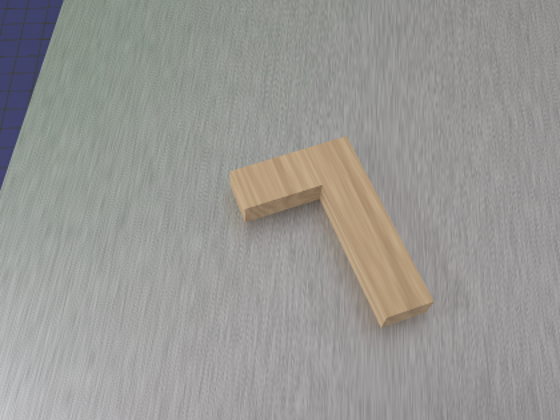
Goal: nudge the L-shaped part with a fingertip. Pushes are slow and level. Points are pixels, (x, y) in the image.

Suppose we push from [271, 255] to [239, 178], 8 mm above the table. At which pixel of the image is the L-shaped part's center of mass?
[335, 213]

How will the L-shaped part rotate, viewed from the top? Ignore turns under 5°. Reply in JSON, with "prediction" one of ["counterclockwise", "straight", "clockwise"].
{"prediction": "clockwise"}
